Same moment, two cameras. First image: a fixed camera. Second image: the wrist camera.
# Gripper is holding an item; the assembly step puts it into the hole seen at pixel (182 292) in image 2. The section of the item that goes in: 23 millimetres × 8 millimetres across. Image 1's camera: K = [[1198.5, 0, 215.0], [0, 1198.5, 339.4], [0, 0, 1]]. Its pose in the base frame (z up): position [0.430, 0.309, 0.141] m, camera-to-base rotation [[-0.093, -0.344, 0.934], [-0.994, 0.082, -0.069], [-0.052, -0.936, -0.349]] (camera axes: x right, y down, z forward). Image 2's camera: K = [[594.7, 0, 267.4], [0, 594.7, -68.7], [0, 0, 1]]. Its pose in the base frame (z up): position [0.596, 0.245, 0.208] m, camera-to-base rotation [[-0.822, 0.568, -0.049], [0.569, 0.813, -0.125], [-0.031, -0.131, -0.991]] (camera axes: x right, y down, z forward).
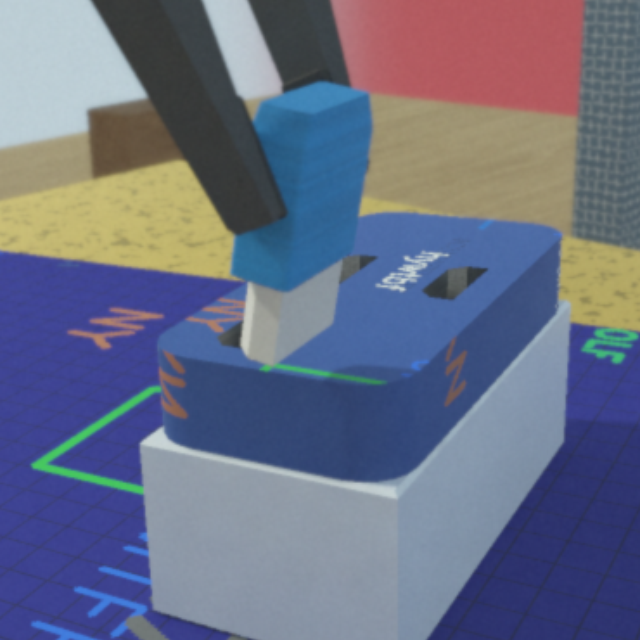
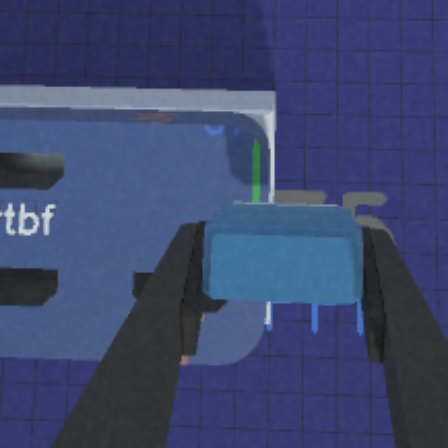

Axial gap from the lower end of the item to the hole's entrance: 8.6 mm
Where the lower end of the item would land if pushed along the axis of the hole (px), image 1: x=285, y=384

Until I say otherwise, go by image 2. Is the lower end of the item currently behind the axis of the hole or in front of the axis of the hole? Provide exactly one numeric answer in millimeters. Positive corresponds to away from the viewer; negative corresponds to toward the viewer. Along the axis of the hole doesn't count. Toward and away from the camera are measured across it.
-23.5

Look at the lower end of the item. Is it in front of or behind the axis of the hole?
In front
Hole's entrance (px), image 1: x=254, y=326

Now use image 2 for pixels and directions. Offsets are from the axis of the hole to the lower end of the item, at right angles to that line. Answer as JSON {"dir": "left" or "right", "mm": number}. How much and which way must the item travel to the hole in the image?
{"dir": "left", "mm": 19.6}
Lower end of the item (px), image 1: x=283, y=338
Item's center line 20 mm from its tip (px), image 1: x=298, y=229

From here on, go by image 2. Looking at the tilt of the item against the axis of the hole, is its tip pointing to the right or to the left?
Right

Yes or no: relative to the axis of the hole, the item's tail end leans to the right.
No
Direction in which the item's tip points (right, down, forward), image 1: [-0.10, 0.90, 0.42]

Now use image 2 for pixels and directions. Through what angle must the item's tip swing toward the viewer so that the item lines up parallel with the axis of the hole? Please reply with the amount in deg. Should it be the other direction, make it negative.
9
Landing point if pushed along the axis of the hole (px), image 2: x=285, y=209
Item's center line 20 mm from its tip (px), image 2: x=284, y=240
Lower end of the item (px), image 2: x=285, y=222

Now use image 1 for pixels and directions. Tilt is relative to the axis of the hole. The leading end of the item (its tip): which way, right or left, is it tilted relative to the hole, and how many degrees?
Left, 9°

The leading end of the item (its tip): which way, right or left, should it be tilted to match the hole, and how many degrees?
Right, 9°

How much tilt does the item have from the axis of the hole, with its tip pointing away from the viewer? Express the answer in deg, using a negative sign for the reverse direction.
4
